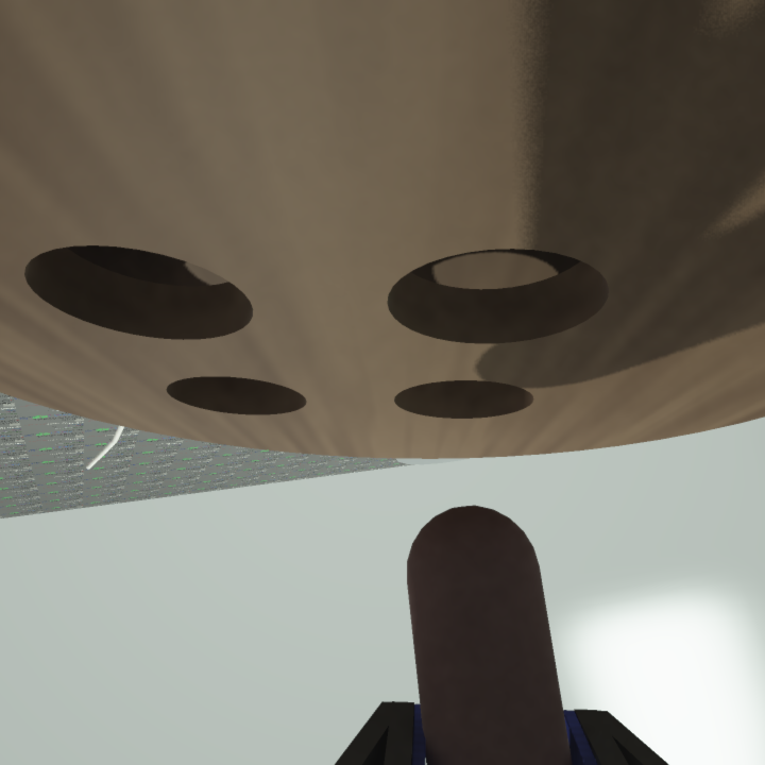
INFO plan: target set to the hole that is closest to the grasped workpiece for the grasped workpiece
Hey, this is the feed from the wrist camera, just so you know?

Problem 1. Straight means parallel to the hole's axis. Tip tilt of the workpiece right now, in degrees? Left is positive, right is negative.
+7°
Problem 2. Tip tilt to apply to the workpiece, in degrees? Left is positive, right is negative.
-7°
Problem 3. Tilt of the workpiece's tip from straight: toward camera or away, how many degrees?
Toward, 3°
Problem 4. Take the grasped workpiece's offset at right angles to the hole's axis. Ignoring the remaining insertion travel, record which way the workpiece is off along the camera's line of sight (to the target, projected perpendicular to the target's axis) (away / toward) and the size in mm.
Away, 1.4 mm
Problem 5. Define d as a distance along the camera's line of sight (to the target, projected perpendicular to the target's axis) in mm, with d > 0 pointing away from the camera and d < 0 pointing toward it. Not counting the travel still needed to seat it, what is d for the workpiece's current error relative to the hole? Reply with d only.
1.4
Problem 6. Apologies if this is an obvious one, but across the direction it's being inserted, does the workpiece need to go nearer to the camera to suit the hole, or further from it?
nearer
